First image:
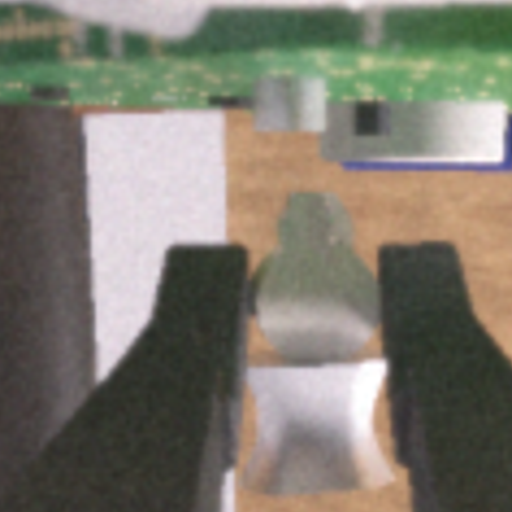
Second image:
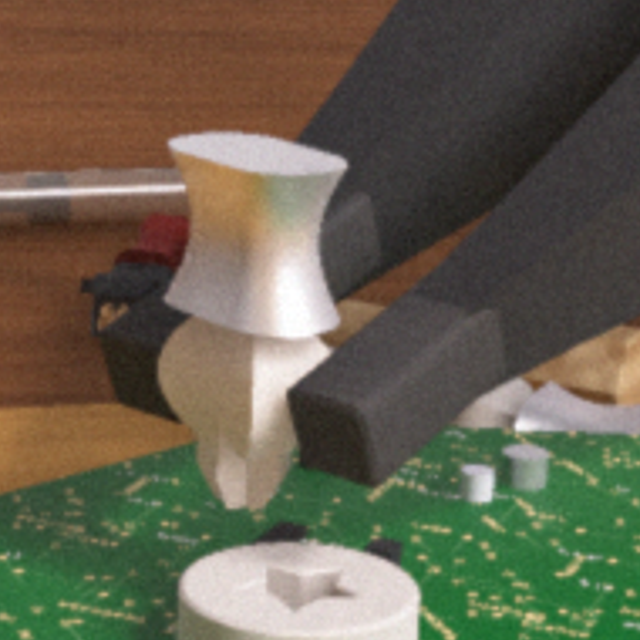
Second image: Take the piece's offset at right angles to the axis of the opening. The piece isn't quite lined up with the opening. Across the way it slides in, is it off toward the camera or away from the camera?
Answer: away
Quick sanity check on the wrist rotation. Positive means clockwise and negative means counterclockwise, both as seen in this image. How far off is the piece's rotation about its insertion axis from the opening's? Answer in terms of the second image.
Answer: 28°
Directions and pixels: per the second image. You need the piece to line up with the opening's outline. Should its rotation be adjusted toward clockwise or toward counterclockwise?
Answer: It should be adjusted toward counterclockwise.
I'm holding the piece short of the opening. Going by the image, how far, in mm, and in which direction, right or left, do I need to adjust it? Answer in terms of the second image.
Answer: 5.6 mm, right
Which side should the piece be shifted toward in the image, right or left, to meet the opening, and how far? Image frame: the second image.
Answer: Right, 5.6 mm
